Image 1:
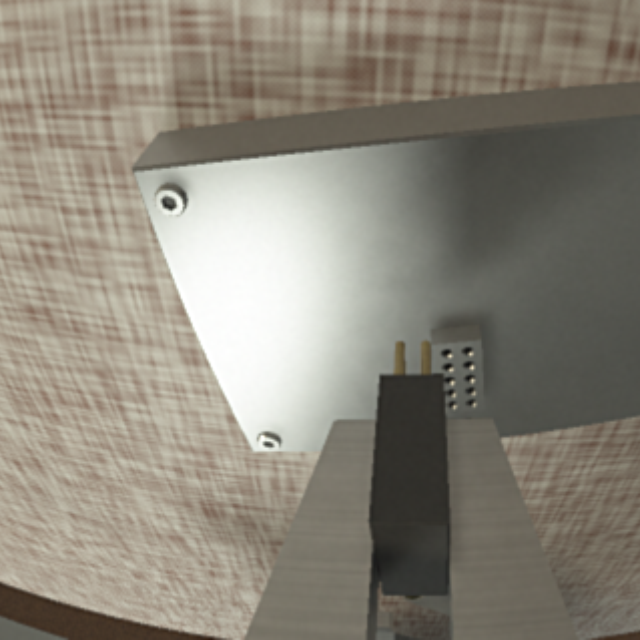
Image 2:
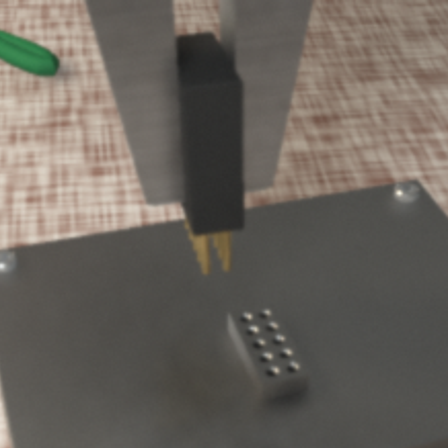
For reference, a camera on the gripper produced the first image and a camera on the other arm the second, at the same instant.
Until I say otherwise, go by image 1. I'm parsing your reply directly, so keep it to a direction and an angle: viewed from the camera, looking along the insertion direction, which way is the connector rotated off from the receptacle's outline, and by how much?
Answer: clockwise 4.2°
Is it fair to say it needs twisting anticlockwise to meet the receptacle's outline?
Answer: Yes
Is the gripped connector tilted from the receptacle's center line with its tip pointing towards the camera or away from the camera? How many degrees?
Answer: 3.8° away
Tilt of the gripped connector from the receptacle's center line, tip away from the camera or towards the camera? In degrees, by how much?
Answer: 3.8° away
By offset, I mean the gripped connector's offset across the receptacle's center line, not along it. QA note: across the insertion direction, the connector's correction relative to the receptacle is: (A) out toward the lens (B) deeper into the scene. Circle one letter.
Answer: B
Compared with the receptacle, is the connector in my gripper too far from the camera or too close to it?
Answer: It's too close to the camera.
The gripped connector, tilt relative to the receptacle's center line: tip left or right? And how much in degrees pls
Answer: 1.5° right
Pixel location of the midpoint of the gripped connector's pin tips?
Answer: (414, 379)
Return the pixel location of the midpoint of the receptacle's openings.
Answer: (459, 379)
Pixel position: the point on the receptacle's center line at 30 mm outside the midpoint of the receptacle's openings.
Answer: (475, 534)
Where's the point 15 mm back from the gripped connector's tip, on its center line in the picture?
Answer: (413, 461)
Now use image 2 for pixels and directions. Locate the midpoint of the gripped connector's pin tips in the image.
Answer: (207, 247)
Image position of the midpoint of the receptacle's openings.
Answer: (267, 342)
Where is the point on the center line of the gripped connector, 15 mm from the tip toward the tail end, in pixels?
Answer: (203, 160)
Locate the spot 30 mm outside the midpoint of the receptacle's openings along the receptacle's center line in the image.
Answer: (281, 180)
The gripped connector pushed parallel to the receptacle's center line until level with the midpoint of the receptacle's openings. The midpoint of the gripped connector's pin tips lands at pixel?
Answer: (207, 299)
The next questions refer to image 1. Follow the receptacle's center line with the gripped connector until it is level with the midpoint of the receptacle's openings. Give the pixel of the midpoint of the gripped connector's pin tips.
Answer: (412, 327)
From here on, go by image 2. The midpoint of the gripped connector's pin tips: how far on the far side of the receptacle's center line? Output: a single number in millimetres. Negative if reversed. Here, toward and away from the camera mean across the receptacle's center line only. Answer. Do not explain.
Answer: 10.7
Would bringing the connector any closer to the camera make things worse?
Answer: No
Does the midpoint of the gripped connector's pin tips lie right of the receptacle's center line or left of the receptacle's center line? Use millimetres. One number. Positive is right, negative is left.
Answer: -10.8
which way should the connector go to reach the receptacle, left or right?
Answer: right
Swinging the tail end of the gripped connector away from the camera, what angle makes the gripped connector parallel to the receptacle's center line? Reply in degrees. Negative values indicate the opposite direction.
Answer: -3.2
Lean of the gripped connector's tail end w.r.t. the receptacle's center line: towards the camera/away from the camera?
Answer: Away
